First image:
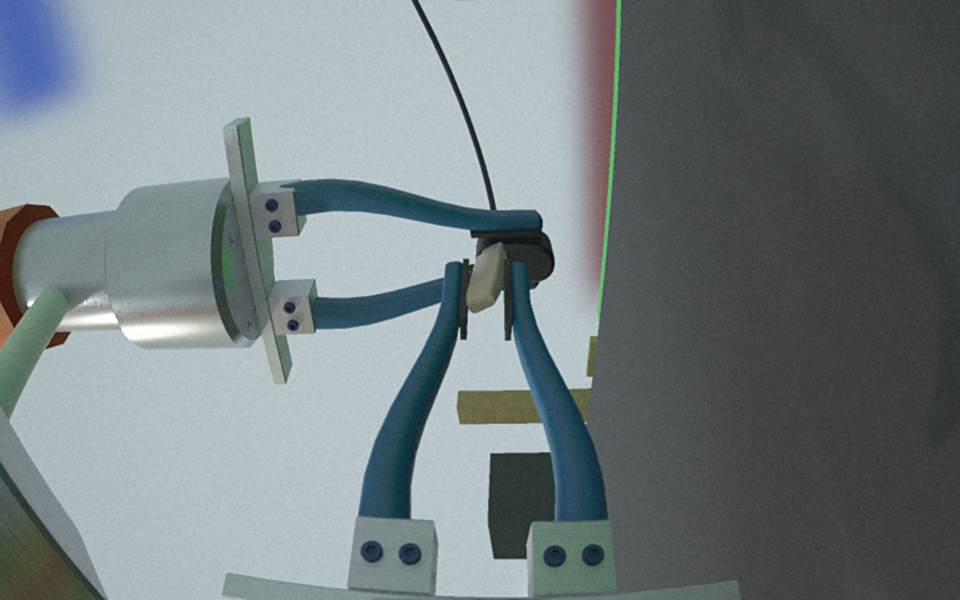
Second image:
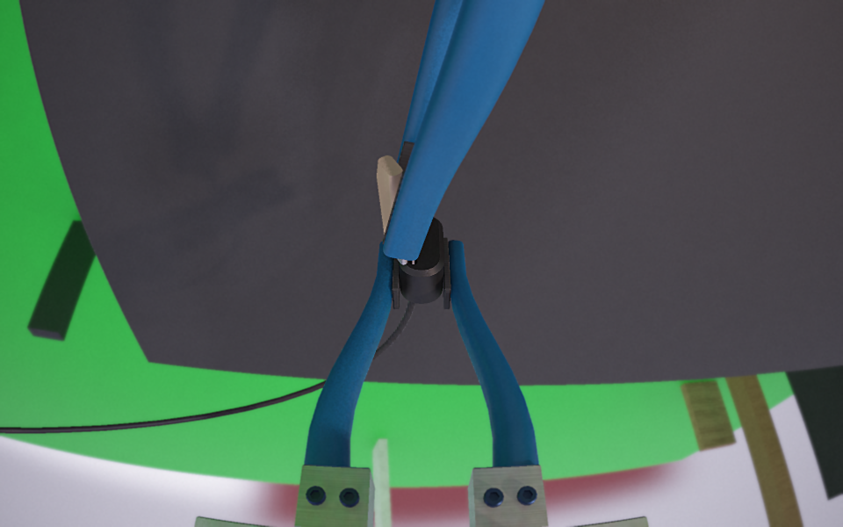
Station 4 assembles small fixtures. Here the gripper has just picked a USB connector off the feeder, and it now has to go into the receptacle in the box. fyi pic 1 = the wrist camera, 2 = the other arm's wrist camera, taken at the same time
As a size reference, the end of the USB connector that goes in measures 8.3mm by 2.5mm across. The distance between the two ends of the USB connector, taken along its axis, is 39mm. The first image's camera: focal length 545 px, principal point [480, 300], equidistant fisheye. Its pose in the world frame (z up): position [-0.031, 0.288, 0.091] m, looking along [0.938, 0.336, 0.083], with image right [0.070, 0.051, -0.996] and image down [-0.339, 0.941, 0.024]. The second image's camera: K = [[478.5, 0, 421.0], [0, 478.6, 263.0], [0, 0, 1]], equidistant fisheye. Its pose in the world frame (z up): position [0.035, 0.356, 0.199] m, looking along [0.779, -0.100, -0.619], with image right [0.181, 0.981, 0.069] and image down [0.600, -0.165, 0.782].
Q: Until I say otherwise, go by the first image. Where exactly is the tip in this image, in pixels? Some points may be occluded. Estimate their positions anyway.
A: [492, 249]
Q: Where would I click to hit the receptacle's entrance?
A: [497, 258]
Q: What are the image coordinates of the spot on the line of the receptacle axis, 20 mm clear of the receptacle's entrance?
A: [498, 286]
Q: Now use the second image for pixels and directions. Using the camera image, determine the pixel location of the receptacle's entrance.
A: [413, 255]
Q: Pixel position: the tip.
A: [399, 255]
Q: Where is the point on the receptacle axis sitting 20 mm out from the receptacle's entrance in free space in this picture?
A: [412, 209]
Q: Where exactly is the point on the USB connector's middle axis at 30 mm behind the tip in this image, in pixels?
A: [392, 189]
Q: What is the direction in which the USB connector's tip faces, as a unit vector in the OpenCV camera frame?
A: [0.02, 0.58, 0.81]
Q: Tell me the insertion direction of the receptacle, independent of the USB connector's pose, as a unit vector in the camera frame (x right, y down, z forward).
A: [0.00, 0.65, 0.76]
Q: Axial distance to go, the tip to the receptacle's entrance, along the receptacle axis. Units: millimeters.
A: 1.7 mm
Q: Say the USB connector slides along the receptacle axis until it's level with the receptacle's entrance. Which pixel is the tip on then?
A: [399, 259]
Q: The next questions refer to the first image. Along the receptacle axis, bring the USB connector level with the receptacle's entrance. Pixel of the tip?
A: [492, 247]
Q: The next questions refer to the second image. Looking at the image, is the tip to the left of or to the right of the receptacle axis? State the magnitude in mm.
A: left, 4.6 mm
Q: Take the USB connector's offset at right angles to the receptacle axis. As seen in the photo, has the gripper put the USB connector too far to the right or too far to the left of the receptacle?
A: It has put it too far to the left.
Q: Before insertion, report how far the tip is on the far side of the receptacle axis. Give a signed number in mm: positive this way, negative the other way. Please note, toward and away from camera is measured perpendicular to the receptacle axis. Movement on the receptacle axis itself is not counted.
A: -1.6
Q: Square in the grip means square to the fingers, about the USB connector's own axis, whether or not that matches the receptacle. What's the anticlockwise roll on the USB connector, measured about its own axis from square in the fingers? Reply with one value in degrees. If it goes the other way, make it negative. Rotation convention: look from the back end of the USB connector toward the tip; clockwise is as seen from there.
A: 31
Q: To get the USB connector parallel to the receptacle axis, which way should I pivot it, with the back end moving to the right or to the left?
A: right
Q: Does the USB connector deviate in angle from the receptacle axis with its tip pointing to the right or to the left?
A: right
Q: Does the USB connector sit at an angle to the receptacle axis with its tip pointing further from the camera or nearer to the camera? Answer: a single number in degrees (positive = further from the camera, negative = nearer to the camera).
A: 5
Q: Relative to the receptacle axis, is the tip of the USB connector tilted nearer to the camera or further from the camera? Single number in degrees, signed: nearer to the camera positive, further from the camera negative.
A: -5
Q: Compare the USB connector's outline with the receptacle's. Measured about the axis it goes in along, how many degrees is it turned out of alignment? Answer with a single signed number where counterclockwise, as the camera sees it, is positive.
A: +31 degrees
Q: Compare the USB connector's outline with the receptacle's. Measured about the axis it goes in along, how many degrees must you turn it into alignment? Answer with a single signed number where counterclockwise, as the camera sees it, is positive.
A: -31 degrees
